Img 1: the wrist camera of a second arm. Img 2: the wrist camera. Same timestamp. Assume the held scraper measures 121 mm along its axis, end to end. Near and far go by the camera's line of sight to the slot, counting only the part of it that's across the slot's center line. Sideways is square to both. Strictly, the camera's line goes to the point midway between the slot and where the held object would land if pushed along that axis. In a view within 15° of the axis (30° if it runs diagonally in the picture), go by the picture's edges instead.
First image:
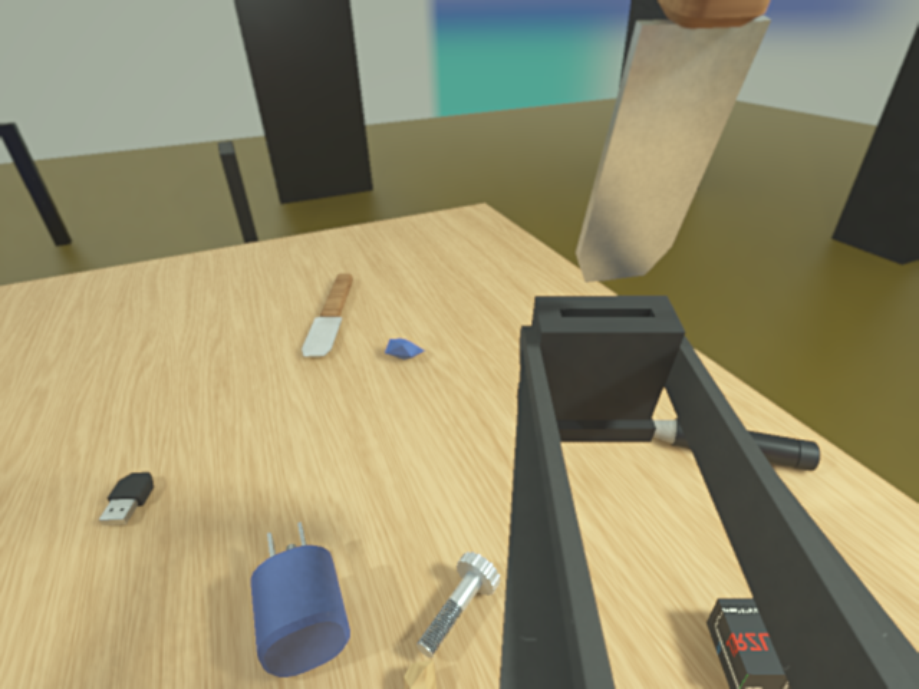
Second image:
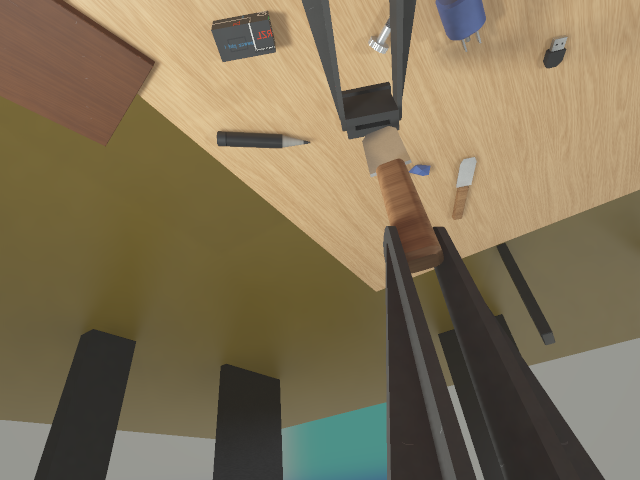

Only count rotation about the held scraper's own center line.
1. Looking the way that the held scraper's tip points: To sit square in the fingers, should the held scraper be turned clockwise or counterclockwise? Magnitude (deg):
Clockwise, 24°
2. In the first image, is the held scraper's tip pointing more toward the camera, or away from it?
Away
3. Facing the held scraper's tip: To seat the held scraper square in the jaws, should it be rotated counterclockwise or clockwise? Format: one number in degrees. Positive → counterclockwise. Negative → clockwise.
24
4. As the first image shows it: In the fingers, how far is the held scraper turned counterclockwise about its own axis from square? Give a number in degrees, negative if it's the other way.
24
